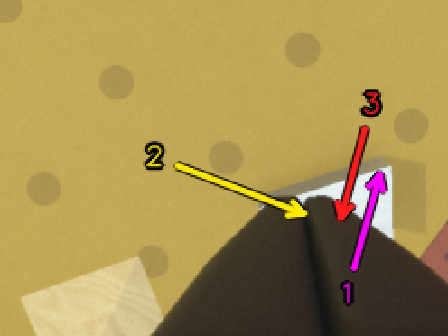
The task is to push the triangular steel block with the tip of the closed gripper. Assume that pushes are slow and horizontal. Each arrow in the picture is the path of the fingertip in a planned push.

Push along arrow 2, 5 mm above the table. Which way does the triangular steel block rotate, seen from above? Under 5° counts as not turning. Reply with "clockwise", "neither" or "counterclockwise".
counterclockwise
